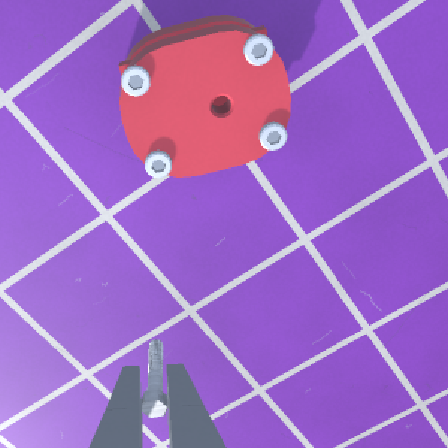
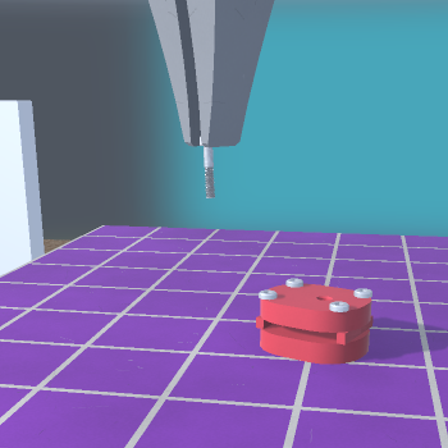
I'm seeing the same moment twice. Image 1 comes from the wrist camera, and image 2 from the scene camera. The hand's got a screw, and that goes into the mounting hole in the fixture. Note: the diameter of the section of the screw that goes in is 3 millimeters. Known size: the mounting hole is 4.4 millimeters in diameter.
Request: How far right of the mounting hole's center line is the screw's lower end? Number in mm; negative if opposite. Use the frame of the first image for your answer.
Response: -22.2
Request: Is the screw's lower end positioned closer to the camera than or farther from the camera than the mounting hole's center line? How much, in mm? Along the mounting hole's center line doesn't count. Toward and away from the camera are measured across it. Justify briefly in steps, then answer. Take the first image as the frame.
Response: The first image: leading end at (156, 344), mounting hole at (222, 105)
The second image: leading end at (210, 197), mounting hole at (324, 298)
Let g be the gap along the axis, d the offset away from the first image's camera, and s the offset to the right in the first image
s ≈ -22.2 mm
In the first image it looks 39.9 mm out along the axis: 0.32 g + 0.92 d + 0.22 s = 39.9
In the second image it looks 30.5 mm out along the axis: 0.96 g - 0.23 d - 0.13 s = 30.5
Solving: g = 37.3 mm, d = 35.7 mm
So: farther, 35.7 mm
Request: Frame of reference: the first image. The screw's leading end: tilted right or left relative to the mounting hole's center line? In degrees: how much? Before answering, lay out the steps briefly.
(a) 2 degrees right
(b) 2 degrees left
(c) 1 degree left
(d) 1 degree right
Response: Leading end at (156, 344)
10 mm back along its center line: (155, 376)
If it were straight, that would be at (157, 376)
The difference has a component of 2.3 px left
At about 5.13 px/mm, that's 2.3 / 5.13 = 0.4 mm
Its rear end leans asin(0.4 / 10) = 2° that way, so its leading end points right
So: a
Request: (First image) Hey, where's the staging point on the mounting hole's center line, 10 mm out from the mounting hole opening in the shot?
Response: (227, 120)
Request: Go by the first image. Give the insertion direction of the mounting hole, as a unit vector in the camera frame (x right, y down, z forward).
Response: [-0.06, -0.51, 0.86]
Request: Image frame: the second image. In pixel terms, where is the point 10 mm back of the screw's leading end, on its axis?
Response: (208, 165)
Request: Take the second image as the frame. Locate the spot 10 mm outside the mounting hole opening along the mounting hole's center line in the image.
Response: (325, 270)
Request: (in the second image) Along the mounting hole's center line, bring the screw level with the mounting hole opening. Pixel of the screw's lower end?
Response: (211, 310)
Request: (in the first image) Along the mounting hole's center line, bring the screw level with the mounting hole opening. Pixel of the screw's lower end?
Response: (152, 255)
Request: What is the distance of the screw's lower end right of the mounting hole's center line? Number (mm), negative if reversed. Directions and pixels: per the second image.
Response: -38.4
